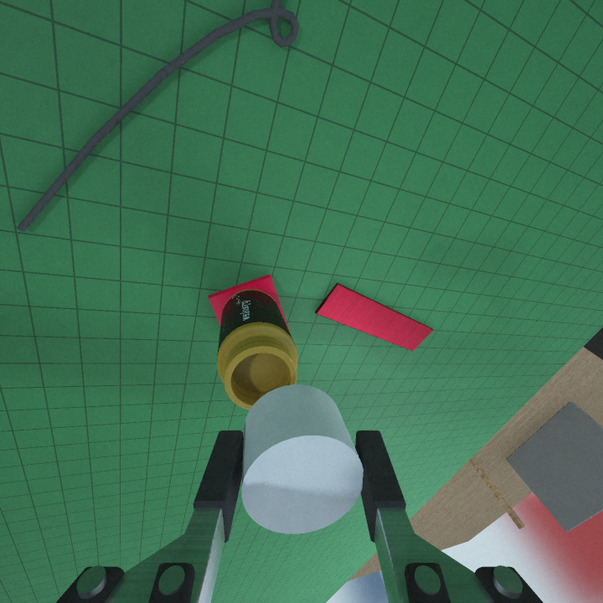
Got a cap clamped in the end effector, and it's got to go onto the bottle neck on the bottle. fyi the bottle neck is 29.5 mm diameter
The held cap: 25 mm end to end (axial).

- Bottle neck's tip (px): (261, 380)
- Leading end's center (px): (293, 426)
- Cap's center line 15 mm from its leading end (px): (299, 459)
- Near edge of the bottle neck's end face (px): (254, 349)
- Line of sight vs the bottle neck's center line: 31 deg
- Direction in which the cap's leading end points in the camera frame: [-0.15, -0.28, 0.95]
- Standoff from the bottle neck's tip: 20.0 mm
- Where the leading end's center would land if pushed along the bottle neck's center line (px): (284, 394)
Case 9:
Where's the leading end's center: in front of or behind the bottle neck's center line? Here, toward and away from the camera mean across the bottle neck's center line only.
Behind
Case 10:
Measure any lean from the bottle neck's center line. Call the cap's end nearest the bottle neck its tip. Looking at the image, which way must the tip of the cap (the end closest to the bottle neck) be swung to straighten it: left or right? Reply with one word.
left
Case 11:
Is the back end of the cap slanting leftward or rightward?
It slants leftward.
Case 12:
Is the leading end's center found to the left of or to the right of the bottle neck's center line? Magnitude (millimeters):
Right, 7.8 mm
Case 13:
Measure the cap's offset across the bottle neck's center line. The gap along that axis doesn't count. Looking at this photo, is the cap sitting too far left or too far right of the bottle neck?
It's sitting too far right.
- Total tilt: 3 deg
